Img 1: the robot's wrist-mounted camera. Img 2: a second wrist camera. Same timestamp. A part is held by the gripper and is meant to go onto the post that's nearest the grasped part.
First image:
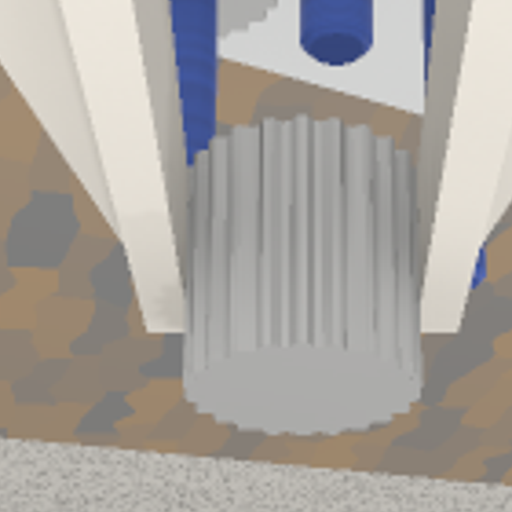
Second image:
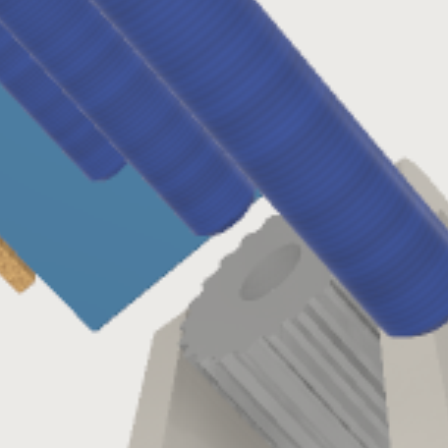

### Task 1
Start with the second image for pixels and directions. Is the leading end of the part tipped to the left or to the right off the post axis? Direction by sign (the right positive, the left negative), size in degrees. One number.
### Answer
0
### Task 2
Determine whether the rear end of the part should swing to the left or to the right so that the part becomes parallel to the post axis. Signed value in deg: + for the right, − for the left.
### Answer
0
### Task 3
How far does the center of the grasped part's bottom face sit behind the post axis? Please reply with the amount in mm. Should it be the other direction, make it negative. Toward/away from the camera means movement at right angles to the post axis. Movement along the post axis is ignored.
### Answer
7.8
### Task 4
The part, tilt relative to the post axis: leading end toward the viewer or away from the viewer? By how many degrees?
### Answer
0 degrees
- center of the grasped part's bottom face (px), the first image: (302,177)
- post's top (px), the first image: (336,49)
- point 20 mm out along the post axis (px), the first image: (338,237)
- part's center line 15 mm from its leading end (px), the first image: (302,317)
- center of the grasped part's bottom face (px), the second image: (270,271)
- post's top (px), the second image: (230,213)
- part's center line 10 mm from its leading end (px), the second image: (335,343)
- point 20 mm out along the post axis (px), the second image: (369,368)
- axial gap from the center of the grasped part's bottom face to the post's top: 9.8 mm
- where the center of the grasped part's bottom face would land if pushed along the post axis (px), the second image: (204,198)
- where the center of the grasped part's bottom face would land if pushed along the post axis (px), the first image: (302,90)
